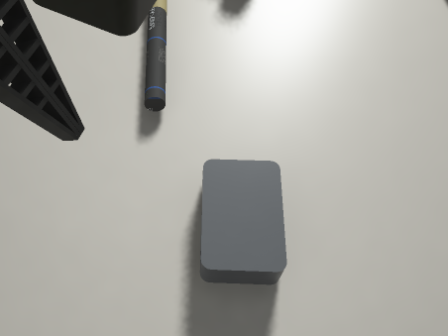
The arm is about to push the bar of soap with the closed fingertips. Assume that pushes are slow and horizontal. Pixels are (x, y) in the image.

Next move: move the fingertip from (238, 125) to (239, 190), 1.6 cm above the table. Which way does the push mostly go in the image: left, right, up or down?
down

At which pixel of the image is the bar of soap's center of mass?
(240, 220)

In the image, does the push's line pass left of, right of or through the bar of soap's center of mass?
Through it

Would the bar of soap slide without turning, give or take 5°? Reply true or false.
true
